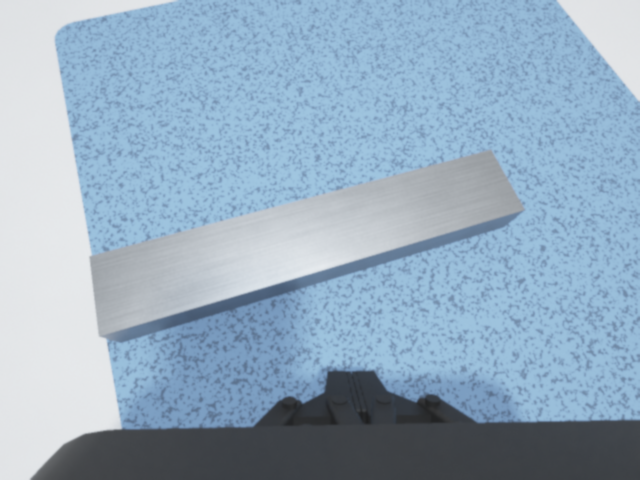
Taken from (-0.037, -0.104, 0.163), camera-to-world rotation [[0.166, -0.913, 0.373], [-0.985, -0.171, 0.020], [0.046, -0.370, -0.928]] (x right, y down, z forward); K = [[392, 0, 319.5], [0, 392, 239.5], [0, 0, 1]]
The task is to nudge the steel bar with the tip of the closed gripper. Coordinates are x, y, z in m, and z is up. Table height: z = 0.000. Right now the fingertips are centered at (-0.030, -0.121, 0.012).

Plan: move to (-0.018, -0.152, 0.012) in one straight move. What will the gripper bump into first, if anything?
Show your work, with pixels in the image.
Path of the gripper's tip: (350, 382) to (435, 363)
Height above the table: 0.012 m to 0.012 m
Nothing is in the way.
Answer: Nothing
